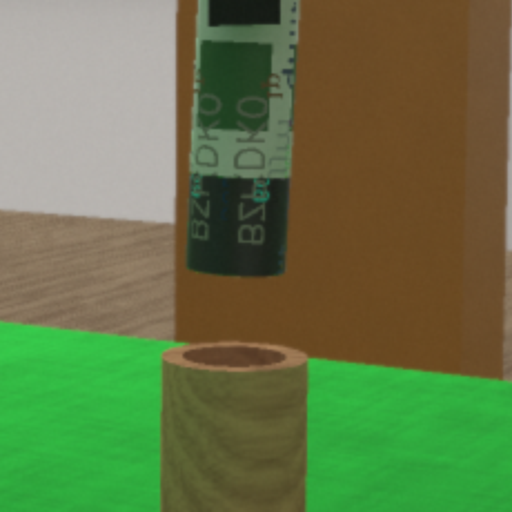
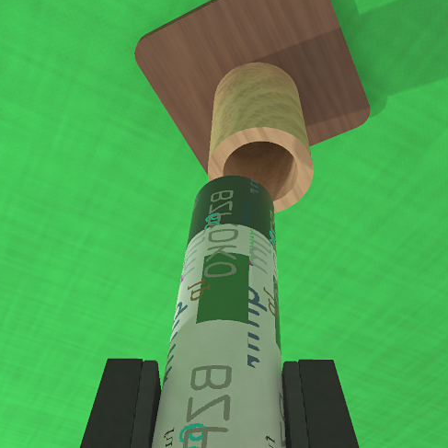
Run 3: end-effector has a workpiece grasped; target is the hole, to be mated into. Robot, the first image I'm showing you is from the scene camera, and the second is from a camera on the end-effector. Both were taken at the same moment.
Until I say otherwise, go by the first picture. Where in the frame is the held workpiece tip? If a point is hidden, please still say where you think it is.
(235, 271)
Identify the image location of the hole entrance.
(234, 356)
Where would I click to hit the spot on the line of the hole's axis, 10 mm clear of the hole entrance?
(234, 301)
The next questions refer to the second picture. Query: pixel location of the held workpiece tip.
(233, 208)
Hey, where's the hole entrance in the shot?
(260, 173)
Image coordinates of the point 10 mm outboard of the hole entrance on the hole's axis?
(261, 197)
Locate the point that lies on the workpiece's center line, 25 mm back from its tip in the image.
(229, 285)
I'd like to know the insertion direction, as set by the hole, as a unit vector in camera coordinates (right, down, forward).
[0.02, -0.60, 0.80]
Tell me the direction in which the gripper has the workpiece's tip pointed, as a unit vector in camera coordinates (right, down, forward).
[0.05, -0.57, 0.82]
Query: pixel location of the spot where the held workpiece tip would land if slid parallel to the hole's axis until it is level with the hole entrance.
(234, 172)
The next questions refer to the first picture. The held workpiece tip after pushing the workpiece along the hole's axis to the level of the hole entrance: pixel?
(234, 349)
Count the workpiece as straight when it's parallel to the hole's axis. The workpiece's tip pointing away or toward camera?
toward
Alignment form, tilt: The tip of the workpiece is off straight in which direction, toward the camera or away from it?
The tip is off straight by 1.6° toward the camera.
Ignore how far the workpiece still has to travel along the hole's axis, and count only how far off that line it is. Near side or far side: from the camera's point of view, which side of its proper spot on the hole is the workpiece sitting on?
Far side
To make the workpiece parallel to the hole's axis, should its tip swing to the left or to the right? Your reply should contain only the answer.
Right
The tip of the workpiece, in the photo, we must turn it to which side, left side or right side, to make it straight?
right
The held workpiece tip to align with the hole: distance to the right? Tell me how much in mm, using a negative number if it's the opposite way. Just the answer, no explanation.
0.0
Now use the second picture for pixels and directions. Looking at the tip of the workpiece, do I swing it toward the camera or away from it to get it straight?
Toward
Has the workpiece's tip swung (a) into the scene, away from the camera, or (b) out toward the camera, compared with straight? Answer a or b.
a
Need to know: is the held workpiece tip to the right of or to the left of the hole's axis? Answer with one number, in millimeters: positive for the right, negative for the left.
-6.5
